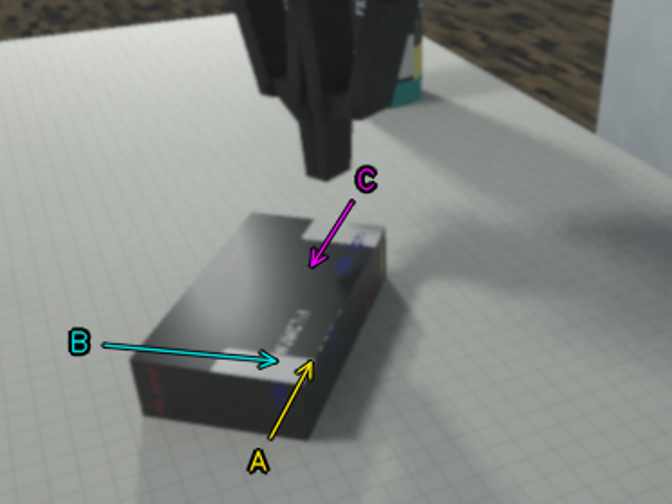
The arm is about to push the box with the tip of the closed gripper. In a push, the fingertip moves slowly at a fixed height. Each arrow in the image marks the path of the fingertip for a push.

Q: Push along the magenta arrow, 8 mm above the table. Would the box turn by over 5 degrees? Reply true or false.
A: false
